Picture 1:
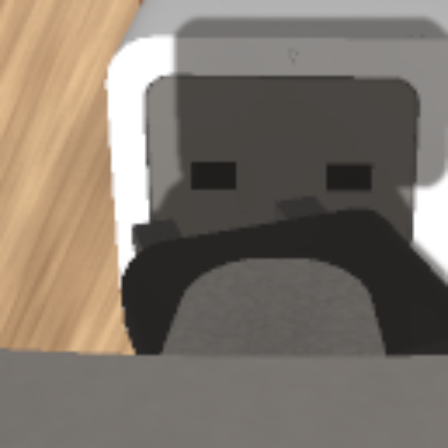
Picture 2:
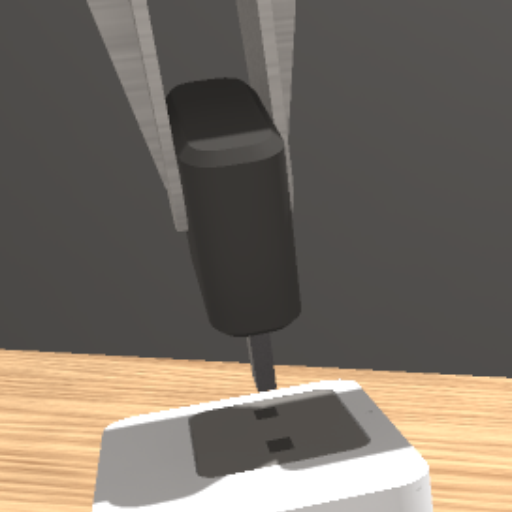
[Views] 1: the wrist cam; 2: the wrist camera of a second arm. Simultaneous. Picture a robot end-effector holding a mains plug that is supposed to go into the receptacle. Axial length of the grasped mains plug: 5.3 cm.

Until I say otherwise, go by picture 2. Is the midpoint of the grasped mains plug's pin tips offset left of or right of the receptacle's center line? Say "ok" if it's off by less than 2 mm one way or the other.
ok
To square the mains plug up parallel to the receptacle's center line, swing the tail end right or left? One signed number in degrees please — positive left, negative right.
1
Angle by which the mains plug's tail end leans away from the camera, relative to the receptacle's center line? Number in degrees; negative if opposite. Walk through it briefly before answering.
If it were straight, the mains plug would be seen about 76° from end-on
It's seen about 55° from end-on
Its tail end leans 76 - 55 = 21° closer to the camera, so its tip points farther from the camera
So: -21
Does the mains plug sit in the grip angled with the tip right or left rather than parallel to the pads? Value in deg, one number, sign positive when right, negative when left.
1
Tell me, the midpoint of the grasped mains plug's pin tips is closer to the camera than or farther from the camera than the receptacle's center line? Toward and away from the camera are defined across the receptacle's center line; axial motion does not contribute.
farther
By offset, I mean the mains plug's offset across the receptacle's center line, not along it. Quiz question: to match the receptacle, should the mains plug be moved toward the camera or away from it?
Toward it
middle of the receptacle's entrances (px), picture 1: (281, 176)
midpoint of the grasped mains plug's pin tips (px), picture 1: (224, 220)
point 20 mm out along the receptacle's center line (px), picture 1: (277, 236)
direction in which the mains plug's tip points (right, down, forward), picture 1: [-0.34, -0.29, 0.90]
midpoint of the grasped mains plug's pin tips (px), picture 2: (255, 354)
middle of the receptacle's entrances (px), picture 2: (272, 428)
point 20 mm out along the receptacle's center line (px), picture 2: (257, 338)
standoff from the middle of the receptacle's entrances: 14.5 mm
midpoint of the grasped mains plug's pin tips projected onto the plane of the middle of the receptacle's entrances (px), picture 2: (265, 417)
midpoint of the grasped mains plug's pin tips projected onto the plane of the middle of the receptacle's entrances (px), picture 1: (230, 178)
